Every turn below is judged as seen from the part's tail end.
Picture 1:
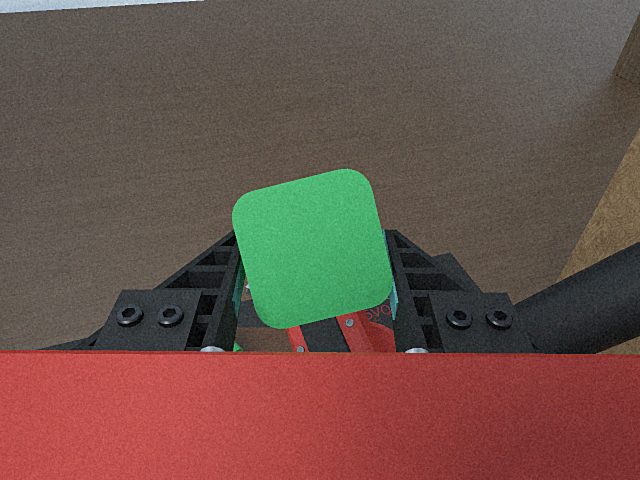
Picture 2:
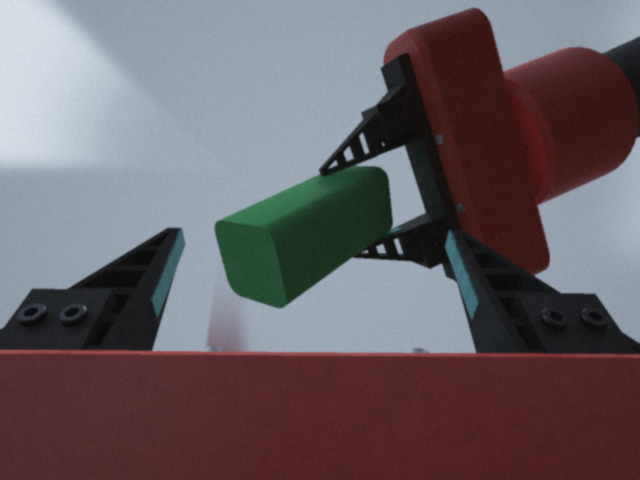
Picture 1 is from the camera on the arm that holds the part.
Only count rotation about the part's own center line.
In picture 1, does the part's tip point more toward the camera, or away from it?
away

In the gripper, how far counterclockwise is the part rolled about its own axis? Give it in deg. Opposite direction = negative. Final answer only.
14

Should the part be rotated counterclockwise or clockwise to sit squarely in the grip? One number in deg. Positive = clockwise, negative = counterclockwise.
14
